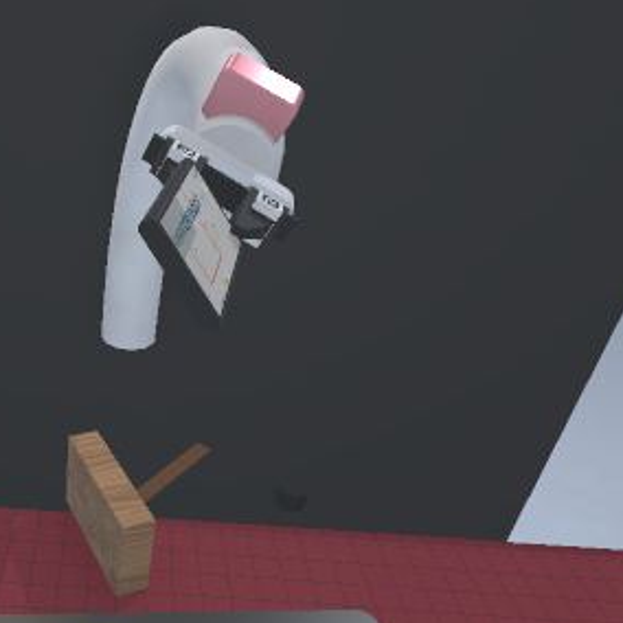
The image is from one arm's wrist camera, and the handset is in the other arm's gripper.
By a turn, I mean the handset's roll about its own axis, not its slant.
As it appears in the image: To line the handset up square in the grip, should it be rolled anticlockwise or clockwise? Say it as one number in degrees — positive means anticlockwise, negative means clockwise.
28.2

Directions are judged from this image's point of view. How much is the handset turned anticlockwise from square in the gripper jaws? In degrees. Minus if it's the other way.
-28.2

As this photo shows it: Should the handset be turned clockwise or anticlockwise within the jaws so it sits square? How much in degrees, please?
Anticlockwise, 28.2 deg
